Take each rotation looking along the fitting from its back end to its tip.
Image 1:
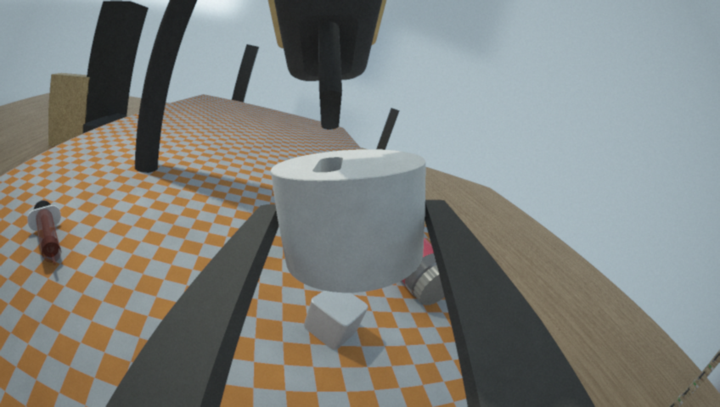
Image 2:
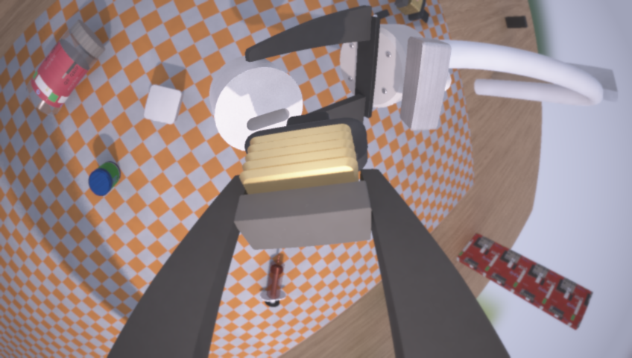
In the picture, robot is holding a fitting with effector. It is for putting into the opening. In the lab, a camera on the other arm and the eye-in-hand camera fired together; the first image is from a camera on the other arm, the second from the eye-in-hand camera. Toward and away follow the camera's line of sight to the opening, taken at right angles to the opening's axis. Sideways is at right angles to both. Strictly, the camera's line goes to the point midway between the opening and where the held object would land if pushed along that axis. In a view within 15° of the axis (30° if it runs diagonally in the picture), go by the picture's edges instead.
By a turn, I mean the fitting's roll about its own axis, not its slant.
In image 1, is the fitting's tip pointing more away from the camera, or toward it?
toward
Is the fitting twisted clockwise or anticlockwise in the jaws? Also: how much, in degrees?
7 degrees anticlockwise
